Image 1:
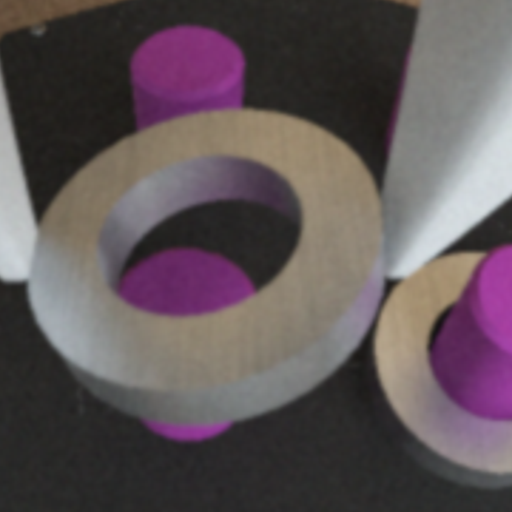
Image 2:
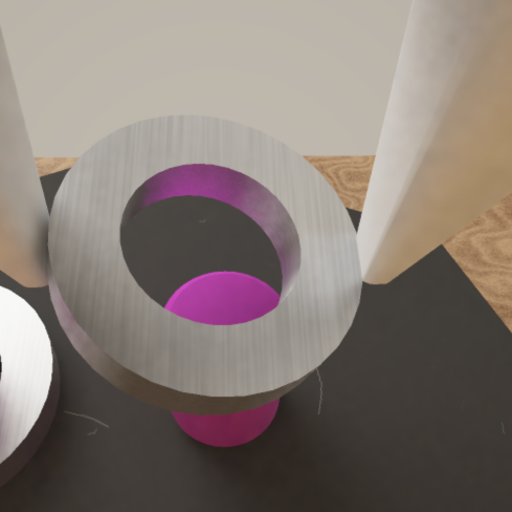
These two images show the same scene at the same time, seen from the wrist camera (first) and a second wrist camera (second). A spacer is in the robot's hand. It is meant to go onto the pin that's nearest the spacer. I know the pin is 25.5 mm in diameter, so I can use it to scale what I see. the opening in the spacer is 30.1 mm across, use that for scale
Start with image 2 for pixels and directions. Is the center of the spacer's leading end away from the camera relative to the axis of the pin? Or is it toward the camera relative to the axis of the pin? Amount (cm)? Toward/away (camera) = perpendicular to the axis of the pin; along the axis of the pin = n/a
0.28 cm away
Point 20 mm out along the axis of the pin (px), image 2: [228, 263]
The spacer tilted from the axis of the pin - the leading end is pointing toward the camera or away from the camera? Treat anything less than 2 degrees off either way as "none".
Away
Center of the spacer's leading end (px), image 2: [200, 267]
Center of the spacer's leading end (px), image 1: [212, 271]
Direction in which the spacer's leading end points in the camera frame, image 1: [0.21, 0.66, 0.72]
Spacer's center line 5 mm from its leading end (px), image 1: [205, 250]
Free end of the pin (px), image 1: [183, 304]
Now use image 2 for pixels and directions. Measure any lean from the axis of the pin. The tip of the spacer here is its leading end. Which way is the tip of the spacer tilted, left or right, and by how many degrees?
Left, 13 degrees
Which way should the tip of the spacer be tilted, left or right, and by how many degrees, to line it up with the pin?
Right, 13 degrees
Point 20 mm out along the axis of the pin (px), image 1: [180, 235]
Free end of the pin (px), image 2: [226, 322]
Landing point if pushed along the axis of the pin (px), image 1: [212, 319]
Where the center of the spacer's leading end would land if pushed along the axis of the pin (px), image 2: [201, 309]
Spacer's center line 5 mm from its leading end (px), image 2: [206, 253]
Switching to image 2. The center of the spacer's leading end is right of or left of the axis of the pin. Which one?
Left
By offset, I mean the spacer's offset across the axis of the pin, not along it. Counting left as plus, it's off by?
4.9 mm
